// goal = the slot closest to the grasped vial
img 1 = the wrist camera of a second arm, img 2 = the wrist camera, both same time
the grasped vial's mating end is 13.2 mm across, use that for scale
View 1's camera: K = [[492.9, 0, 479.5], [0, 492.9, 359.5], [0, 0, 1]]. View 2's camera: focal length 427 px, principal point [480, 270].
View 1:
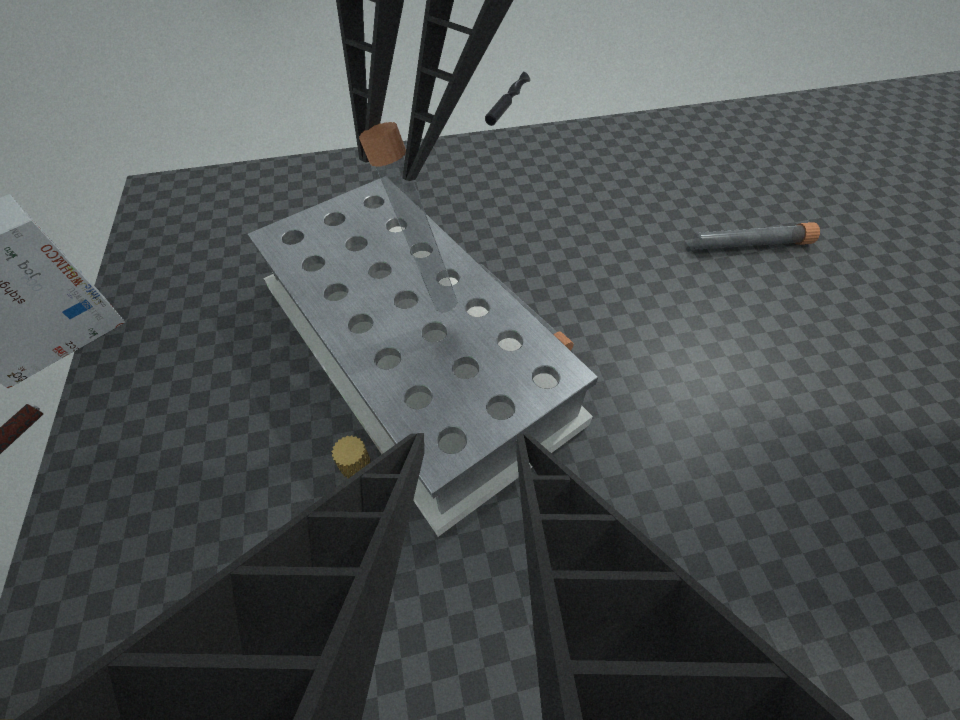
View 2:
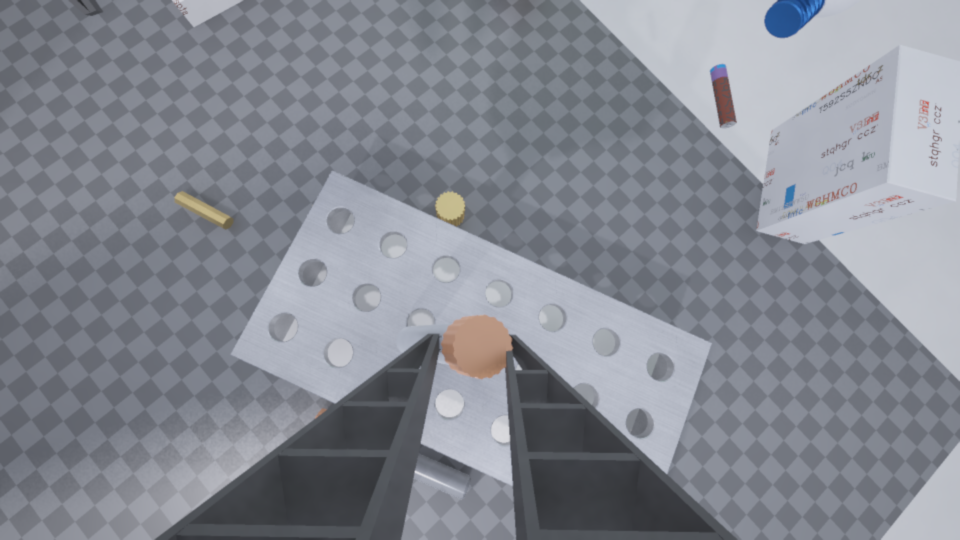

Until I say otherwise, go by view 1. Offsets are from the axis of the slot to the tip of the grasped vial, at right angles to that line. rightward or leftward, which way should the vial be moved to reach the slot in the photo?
leftward

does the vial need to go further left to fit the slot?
yes

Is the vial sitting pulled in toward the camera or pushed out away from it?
Pushed out away from the camera, 5.4 mm.

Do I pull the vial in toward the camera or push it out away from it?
Pull it in toward the camera, 5.4 mm.

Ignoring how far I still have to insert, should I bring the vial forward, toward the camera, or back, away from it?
I should bring it forward.

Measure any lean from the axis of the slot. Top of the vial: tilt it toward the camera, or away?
Toward

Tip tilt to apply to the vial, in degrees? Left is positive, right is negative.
+13°
